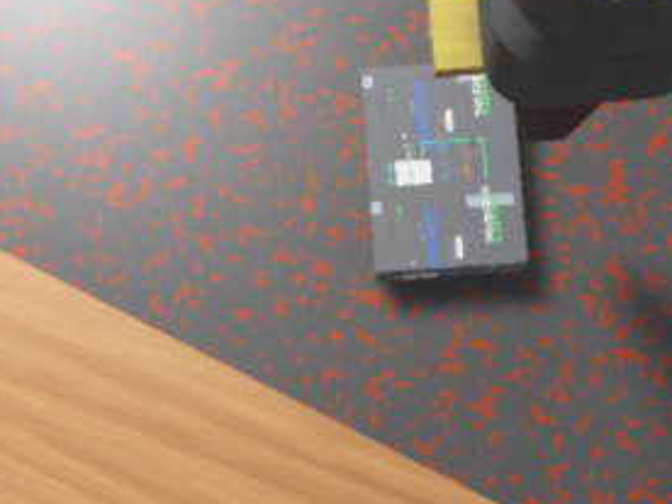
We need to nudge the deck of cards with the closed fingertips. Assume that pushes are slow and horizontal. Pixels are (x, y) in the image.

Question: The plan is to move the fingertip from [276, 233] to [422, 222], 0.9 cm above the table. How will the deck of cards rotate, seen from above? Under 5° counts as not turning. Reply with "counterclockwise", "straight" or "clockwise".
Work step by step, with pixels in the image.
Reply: In the image, it goes mostly right.
The center of mass is at [442, 170].
The push's line passes below the center of mass.
Pushing right, below the center of mass, turns it counterclockwise.
Answer: counterclockwise
